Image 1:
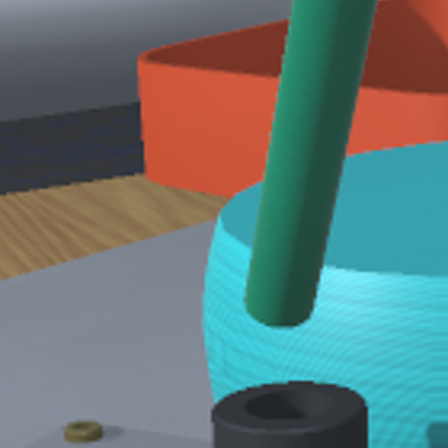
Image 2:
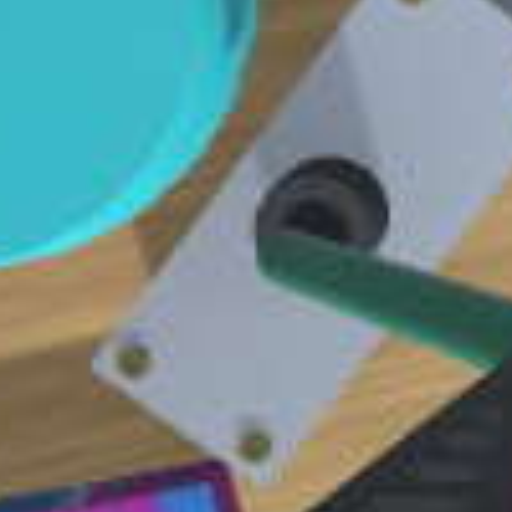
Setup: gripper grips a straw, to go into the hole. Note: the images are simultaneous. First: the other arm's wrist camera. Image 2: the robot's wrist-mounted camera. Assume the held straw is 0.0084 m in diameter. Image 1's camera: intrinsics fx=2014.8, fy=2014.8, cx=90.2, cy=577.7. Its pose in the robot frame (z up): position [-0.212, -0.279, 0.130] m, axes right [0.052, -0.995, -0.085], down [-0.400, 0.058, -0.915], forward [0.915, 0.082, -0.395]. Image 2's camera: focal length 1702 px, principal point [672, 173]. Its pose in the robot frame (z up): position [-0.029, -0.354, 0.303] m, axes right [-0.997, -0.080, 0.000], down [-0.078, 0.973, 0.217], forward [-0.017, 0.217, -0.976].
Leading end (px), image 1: [279, 302]
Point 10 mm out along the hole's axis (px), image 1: [284, 324]
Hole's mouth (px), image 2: [314, 233]
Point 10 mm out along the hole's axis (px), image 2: [300, 250]
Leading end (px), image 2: [284, 257]

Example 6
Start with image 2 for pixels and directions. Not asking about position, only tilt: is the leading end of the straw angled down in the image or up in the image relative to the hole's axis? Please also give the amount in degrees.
Down, 6°

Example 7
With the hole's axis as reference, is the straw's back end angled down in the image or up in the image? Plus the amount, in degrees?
Up, 6°

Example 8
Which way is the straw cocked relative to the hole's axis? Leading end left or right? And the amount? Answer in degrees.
Left, 31°
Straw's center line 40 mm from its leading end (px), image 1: [328, 33]
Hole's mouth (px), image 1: [288, 404]
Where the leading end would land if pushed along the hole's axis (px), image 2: [302, 236]

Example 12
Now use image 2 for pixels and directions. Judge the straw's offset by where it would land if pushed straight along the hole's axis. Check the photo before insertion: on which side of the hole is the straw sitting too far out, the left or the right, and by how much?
The left, 1.7 mm
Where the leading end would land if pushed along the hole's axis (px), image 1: [283, 400]
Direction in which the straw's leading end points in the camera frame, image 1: [-0.05, 0.58, 0.81]
